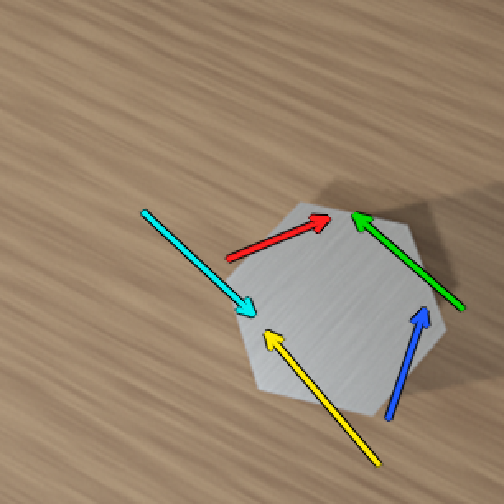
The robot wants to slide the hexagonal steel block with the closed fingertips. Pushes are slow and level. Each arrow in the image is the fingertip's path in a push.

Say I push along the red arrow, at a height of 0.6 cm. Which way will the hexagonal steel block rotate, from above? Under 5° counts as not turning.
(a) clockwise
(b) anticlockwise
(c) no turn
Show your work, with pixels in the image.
The push goes from [228, 258] to [326, 218].
In the image, it goes mostly right.
The center of mass is at [327, 311]. Projected to the push's height, it's at [322, 315].
The push's line passes above the center of mass.
Pushing right, above the center of mass, turns it clockwise.
Answer: a
